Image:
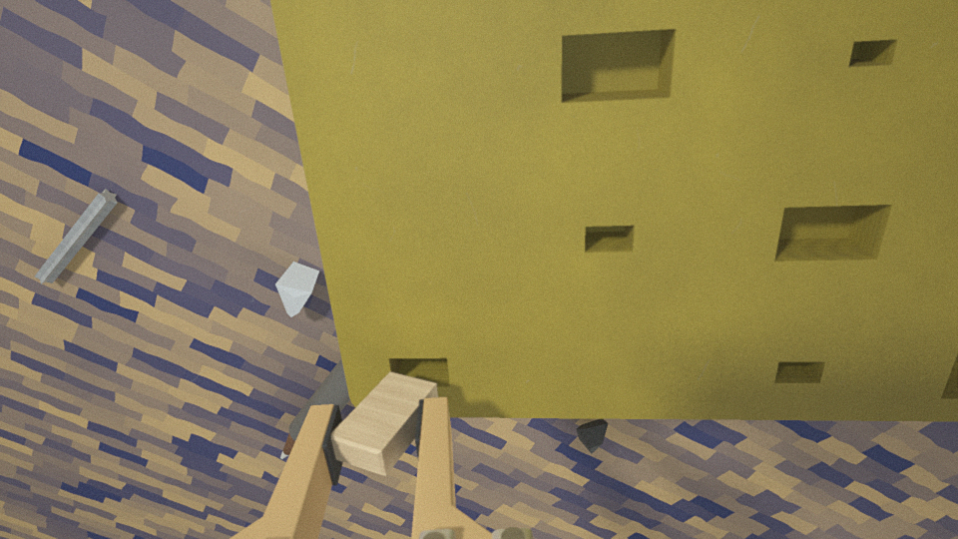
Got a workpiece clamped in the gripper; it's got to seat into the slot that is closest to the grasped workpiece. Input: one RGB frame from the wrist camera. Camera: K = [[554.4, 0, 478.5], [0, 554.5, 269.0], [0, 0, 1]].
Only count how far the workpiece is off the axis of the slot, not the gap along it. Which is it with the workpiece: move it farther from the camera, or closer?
Move it closer to the camera, 1.0 mm.
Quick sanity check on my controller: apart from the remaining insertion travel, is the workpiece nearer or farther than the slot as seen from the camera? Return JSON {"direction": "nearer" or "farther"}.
{"direction": "farther"}
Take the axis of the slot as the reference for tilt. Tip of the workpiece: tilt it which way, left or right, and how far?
19° to the left
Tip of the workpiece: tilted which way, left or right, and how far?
19° to the right
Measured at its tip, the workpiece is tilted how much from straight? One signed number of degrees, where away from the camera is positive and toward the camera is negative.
-8°
